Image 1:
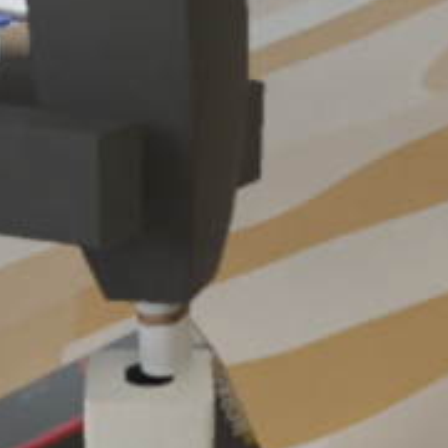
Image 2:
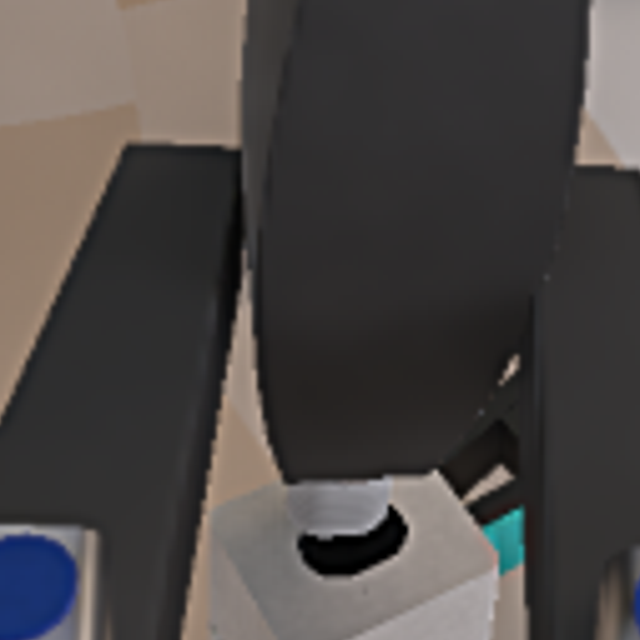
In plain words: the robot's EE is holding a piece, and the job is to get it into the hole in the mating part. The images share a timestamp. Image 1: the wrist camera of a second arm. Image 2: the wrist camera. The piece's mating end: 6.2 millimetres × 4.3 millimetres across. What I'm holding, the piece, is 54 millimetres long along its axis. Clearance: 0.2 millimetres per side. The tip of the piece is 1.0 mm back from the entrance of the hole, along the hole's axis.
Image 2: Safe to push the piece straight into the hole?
Not yet. Tilt the piece's back end 4° left and 3° away from the camera, pivoting on its leading end. Roll it 22° counterclockwise, as seen from its back end. Move the piece 1.1 mm right and 1.4 mm towards the camera. Then push it straight in.
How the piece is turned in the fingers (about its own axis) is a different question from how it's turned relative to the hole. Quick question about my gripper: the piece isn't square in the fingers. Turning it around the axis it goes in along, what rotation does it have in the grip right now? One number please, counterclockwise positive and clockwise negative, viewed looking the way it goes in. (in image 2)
10°
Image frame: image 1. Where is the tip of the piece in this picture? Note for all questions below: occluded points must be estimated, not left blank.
(167, 363)
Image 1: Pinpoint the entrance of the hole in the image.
(149, 374)
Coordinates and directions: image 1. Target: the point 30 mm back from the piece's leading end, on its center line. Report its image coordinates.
(142, 36)
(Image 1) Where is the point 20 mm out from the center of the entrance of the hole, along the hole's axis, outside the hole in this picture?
(149, 164)
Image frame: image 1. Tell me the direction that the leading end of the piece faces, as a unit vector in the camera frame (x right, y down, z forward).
[0.08, 0.86, 0.51]
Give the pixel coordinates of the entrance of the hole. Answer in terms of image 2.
(353, 537)
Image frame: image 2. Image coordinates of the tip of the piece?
(336, 506)
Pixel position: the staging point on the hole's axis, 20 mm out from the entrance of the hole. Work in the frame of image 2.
(368, 285)
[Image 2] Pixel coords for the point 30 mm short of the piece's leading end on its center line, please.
(395, 127)
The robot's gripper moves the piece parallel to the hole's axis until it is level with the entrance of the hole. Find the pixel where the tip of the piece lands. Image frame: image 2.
(335, 517)
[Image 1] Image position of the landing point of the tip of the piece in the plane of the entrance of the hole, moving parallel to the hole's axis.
(167, 373)
